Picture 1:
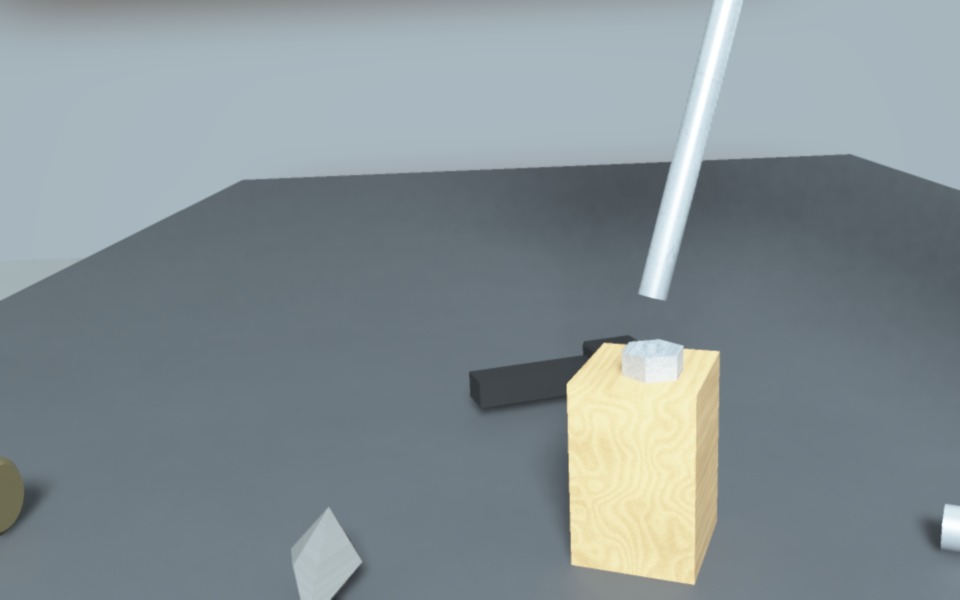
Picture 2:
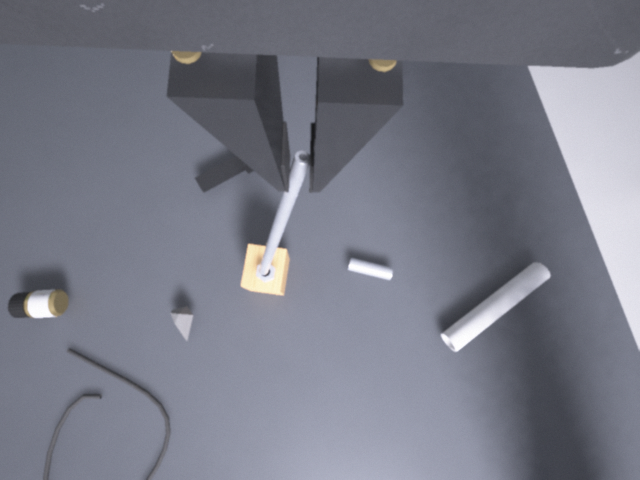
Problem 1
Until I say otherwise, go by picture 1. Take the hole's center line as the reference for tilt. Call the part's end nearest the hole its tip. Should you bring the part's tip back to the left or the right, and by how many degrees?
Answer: The right, 14°
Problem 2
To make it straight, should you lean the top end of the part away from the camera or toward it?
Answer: toward
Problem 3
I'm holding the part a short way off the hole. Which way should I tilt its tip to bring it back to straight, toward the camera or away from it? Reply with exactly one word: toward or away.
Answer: away
